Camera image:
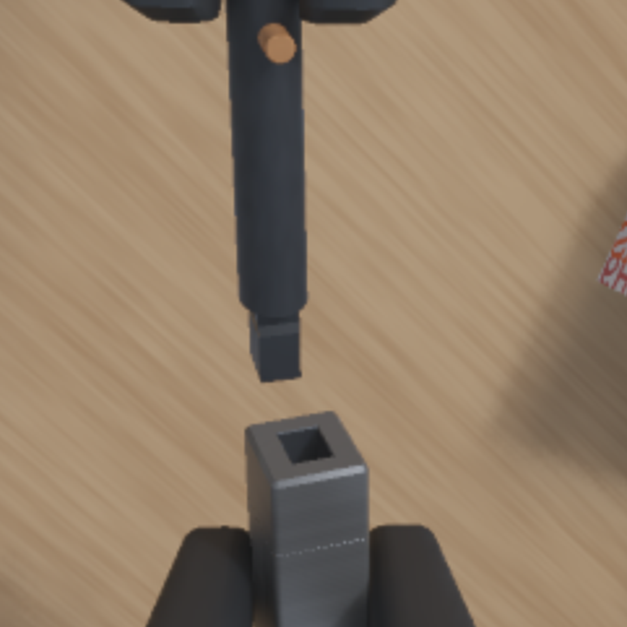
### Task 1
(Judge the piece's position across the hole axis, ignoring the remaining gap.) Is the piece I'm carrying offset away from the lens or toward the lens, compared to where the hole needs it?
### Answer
It's offset toward the lens.
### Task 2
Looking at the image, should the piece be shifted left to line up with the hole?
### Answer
No
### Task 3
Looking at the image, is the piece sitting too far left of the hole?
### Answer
Yes
